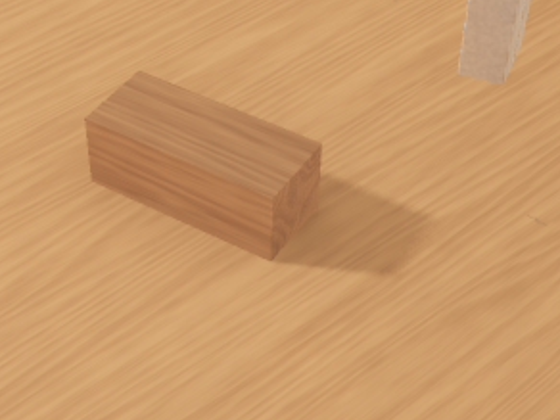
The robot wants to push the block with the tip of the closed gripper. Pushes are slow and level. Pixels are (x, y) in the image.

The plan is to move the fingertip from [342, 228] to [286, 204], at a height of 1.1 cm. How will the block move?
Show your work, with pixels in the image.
In the image, it goes mostly left.
The center of mass is at [202, 163].
The push's line passes through the center of mass.
Pushing left, through the center of mass, slides it with almost no turn.
Answer: It slides along with almost no turn.
